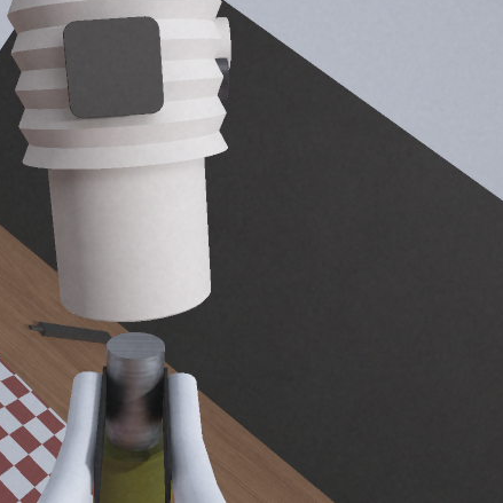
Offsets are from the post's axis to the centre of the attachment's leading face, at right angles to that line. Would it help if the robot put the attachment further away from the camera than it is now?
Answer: Yes
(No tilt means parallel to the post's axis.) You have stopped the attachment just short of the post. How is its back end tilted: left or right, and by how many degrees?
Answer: Left, 5.3°
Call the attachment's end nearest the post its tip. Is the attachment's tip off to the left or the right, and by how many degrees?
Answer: The right, 5.3°
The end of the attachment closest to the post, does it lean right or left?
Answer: It leans right.
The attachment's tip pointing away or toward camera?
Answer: toward
